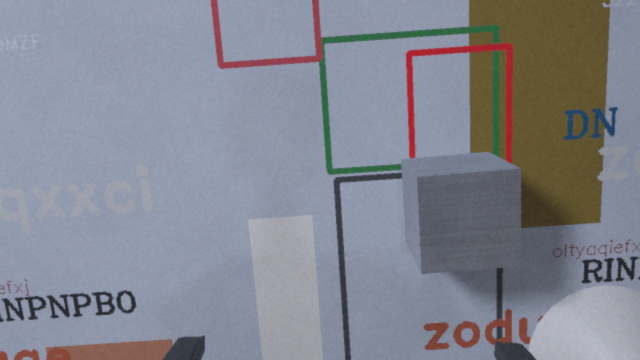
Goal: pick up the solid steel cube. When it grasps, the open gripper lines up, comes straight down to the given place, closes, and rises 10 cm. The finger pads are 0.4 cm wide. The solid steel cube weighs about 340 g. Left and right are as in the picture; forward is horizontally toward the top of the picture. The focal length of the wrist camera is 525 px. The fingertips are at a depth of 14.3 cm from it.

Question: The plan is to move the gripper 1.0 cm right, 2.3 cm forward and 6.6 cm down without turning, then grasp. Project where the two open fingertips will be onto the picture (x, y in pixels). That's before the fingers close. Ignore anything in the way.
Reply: (264, 200) and (468, 204)

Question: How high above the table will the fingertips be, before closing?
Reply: 1.3 cm

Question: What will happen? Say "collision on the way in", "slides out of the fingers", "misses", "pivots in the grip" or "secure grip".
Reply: collision on the way in
